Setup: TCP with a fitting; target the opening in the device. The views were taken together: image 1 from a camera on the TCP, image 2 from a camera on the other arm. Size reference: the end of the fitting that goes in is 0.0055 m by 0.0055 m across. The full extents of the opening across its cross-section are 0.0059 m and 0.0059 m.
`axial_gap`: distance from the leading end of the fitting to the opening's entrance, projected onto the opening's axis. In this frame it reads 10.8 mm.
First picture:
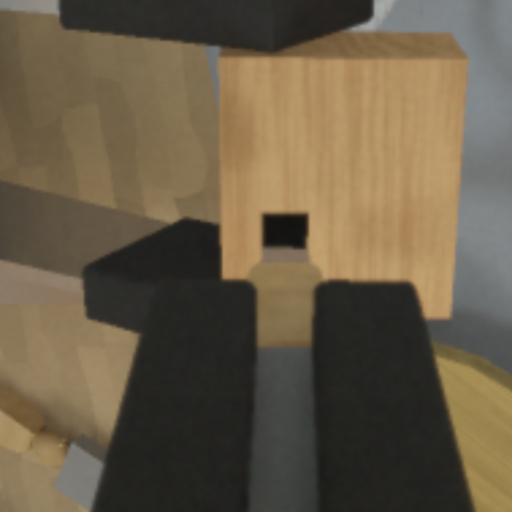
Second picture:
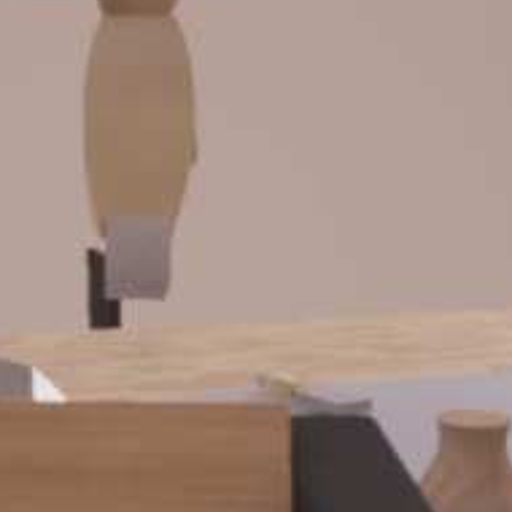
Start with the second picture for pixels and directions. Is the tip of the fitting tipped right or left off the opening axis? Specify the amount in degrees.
0.0°
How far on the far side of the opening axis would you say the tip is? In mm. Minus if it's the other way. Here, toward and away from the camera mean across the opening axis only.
0.1
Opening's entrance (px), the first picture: (284, 234)
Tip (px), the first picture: (285, 269)
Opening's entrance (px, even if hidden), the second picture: (135, 416)
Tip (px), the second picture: (136, 291)
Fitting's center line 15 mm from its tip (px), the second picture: (137, 128)
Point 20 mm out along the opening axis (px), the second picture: (135, 190)
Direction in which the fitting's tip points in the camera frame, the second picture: [-0.01, 0.98, -0.19]
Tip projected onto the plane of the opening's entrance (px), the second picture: (136, 416)
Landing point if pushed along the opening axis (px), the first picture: (285, 235)
